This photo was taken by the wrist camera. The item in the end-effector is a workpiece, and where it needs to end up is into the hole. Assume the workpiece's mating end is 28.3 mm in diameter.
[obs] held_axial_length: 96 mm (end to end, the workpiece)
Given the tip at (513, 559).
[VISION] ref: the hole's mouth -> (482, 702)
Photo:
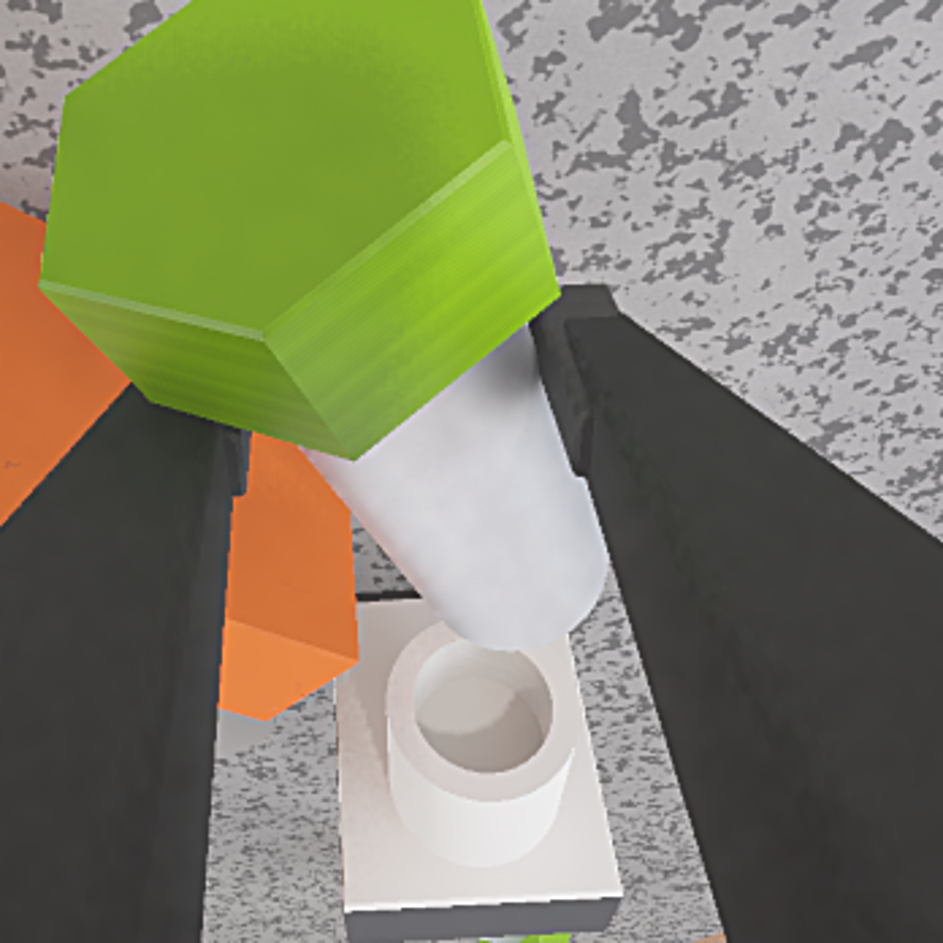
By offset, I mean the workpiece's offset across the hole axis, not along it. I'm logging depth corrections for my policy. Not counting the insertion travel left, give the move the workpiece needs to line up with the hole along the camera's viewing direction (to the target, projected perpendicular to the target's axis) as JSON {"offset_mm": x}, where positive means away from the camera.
{"offset_mm": 10.4}

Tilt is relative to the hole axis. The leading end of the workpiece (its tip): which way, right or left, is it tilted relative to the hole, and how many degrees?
Right, 15°

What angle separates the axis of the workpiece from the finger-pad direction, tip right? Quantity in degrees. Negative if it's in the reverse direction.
17

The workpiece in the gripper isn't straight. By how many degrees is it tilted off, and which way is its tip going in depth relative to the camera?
12°, tip away from the camera

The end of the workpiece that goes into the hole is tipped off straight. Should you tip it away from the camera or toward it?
toward

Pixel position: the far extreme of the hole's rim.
(490, 639)

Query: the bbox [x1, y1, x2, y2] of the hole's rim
[412, 638, 552, 773]

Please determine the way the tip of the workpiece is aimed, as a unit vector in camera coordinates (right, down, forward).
[0.35, 0.54, 0.76]

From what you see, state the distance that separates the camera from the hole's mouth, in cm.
23.2 cm

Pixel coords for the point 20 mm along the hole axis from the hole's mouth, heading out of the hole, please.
(487, 657)

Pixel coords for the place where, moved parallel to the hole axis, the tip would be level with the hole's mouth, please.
(487, 754)

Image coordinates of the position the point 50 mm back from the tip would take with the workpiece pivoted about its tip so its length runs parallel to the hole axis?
(544, 328)

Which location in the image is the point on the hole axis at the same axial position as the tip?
(505, 499)
